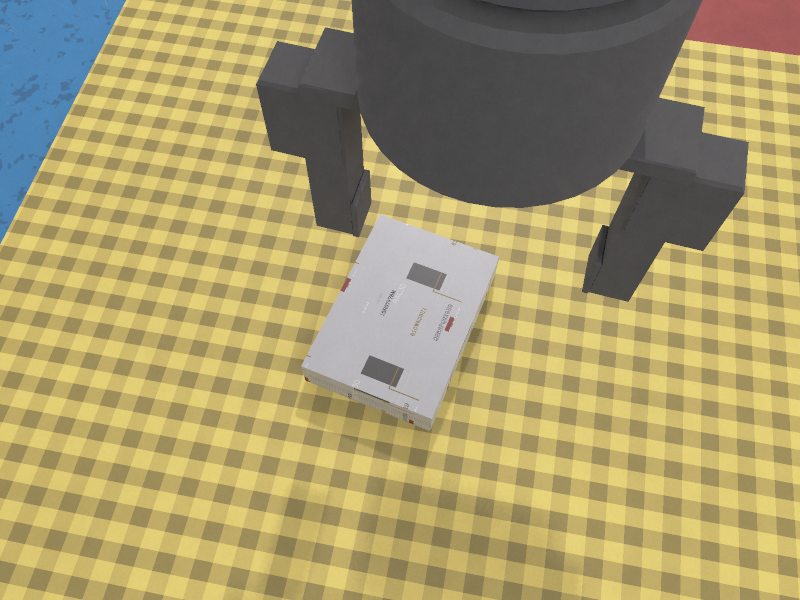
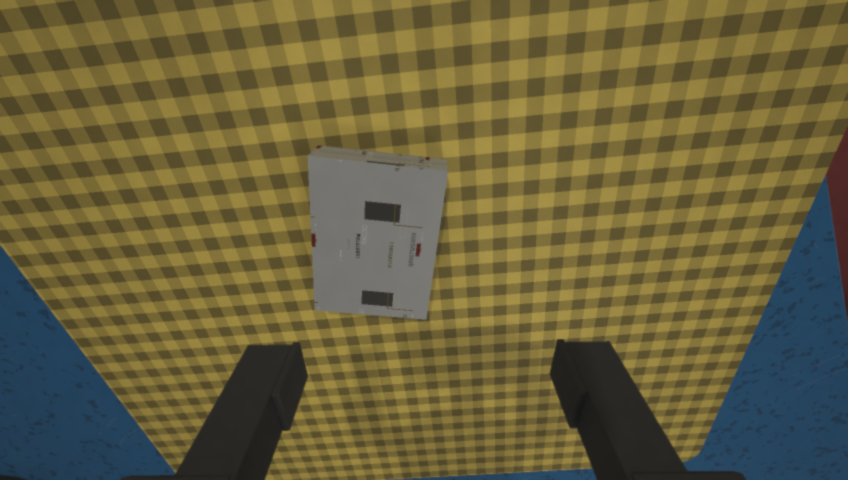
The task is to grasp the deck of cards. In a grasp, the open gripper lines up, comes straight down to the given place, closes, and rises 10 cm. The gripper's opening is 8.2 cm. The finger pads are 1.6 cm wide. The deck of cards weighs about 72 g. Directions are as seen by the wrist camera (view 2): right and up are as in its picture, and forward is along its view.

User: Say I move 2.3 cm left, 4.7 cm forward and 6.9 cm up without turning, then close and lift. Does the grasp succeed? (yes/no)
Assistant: yes

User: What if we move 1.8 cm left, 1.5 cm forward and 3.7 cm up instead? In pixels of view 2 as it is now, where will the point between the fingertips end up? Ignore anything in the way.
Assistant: [380, 246]

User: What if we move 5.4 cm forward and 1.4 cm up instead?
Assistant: [426, 292]

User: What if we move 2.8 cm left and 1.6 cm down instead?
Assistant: [344, 404]

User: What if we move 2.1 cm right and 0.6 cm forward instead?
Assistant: [487, 351]
